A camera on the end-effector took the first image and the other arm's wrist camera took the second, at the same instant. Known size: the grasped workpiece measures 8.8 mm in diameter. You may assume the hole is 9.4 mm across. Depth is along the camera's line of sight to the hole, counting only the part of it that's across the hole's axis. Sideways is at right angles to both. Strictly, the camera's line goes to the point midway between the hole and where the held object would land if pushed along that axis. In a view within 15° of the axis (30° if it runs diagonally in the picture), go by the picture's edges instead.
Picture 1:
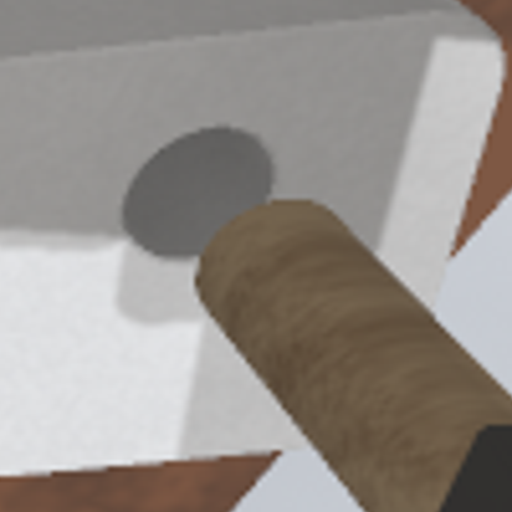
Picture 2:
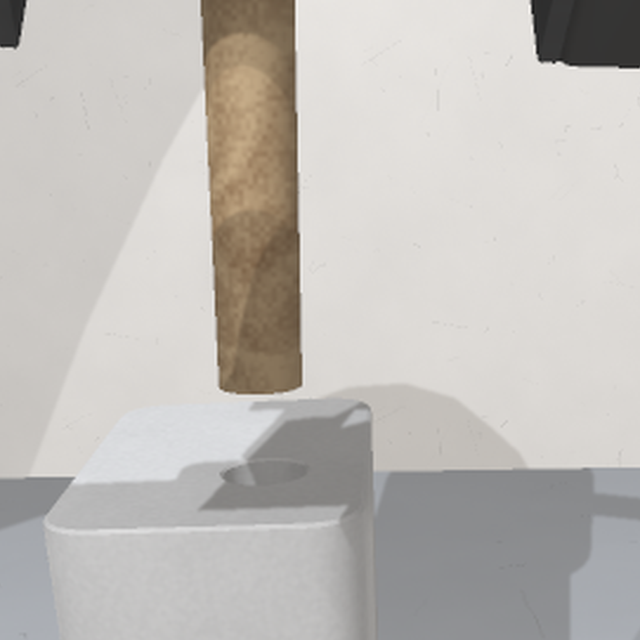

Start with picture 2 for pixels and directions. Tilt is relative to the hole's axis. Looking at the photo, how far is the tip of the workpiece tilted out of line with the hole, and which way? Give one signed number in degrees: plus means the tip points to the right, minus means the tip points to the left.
-2.0°

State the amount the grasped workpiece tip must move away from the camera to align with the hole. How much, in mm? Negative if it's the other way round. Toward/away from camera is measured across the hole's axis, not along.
0.6

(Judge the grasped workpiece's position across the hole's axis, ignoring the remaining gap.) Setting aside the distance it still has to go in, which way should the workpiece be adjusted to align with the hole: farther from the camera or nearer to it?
Farther

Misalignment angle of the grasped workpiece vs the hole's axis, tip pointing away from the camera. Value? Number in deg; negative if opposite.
-1.1

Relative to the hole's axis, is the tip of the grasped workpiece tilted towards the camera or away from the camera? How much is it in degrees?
Towards, 1.1°
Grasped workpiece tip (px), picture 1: x=270, y=264
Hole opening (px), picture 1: x=199, y=197
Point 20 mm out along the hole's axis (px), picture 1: x=334, y=355
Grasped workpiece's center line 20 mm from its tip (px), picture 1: x=418, y=434
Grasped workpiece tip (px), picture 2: x=260, y=385
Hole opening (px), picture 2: x=265, y=471
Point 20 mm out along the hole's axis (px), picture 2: x=252, y=283
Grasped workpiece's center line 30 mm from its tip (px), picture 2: x=250, y=72
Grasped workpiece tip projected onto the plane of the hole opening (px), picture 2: x=266, y=472
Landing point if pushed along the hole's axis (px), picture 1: x=209, y=193
